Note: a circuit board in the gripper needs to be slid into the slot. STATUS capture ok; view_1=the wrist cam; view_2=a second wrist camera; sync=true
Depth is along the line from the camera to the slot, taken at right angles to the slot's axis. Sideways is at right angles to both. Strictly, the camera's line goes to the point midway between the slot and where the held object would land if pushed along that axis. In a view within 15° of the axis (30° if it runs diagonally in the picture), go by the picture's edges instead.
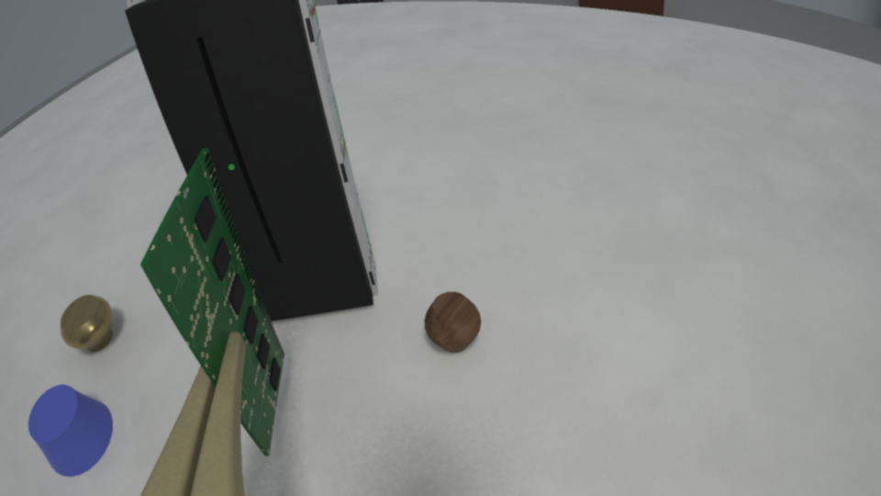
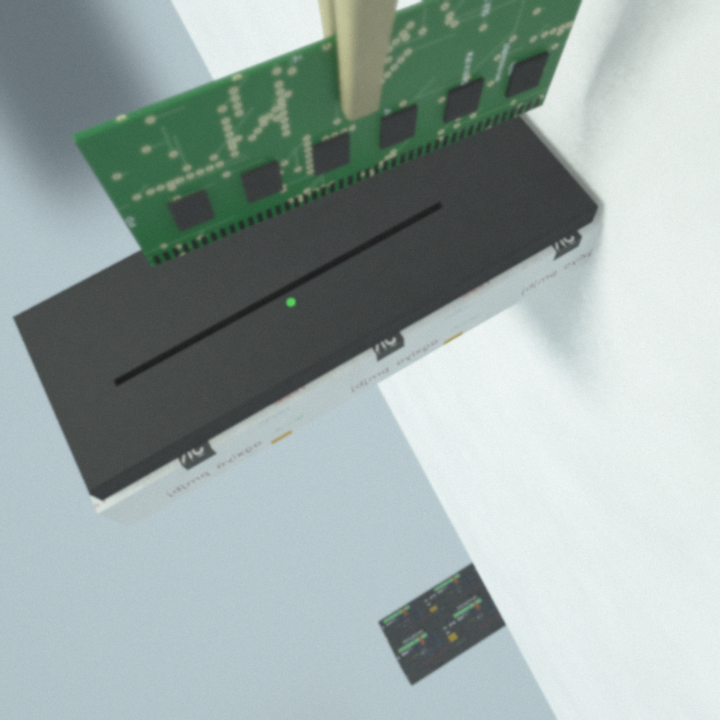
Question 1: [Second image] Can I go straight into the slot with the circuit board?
No. Swing the circuit board's tail end 3.5° left and 4.9° to the far side, pivoting on its leading end. Twist it 4.9° counterclockwise, as seen from its tail end. Move the circuit board 21.1 mm left and 5.8 mm to the near side. Then slide it straight in.
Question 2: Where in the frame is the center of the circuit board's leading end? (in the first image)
(248, 270)
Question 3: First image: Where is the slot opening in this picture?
(242, 164)
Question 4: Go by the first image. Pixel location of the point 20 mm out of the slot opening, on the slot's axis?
(230, 198)
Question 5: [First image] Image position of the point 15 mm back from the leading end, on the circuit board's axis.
(238, 307)
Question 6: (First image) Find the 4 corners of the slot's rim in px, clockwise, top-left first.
(197, 43), (204, 42), (282, 259), (277, 260)
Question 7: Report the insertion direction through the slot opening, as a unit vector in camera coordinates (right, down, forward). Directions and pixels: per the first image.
[-0.14, -0.63, 0.76]
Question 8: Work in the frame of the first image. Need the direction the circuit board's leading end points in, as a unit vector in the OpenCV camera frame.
[-0.05, -0.67, 0.74]
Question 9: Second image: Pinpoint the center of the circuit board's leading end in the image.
(353, 180)
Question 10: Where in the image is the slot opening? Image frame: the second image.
(283, 290)
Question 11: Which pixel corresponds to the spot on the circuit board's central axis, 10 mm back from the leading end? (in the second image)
(353, 152)
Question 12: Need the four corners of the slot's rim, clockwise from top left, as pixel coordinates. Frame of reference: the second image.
(119, 376), (434, 204), (438, 210), (123, 383)
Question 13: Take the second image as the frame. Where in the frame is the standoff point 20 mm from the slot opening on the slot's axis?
(267, 247)
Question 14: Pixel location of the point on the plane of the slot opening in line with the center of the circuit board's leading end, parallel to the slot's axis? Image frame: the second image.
(363, 249)
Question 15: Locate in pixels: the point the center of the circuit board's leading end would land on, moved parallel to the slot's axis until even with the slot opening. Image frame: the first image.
(260, 216)
